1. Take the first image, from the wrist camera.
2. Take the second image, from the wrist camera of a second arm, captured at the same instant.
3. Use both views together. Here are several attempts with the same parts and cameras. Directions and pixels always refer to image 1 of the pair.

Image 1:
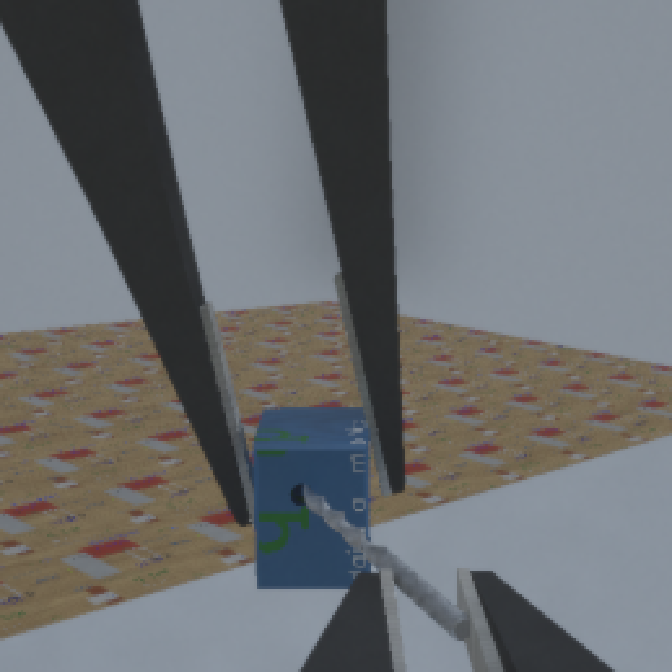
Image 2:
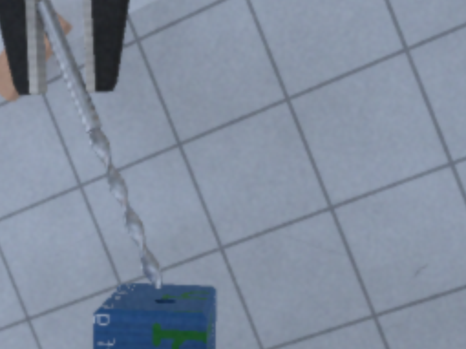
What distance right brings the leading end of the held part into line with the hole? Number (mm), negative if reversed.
-0.8
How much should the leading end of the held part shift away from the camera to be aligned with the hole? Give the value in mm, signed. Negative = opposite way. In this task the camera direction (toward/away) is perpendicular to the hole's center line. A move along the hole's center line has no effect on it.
1.5
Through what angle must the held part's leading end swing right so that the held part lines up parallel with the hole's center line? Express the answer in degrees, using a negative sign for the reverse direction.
23
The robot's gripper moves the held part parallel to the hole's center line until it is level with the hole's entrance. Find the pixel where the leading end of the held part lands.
[307, 487]

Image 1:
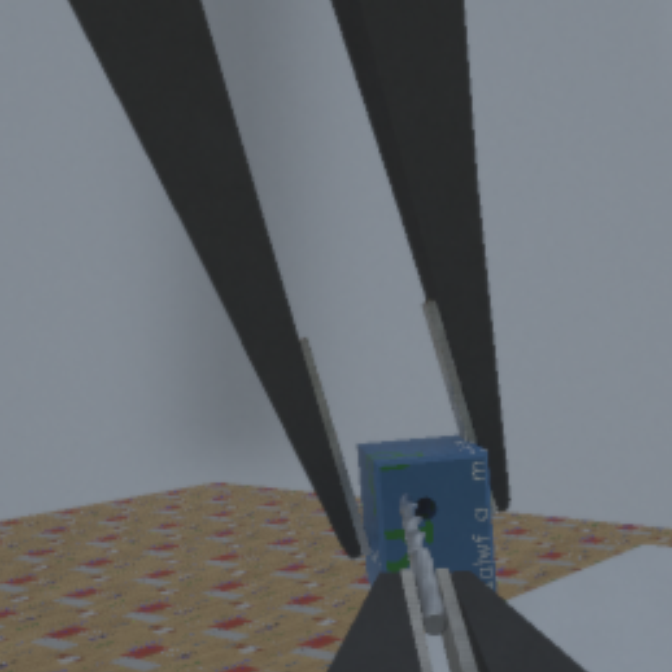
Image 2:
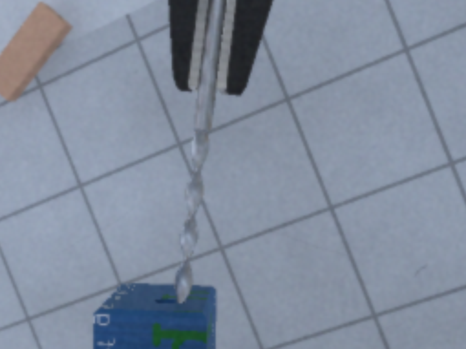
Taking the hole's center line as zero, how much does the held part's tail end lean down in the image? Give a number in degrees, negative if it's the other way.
6
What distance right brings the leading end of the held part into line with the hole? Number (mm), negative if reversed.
3.2
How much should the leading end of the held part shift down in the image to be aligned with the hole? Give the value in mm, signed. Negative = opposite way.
1.4
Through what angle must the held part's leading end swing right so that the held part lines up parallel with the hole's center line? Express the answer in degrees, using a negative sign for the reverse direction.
-6
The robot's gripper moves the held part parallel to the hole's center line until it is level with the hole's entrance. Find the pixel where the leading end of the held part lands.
[407, 501]
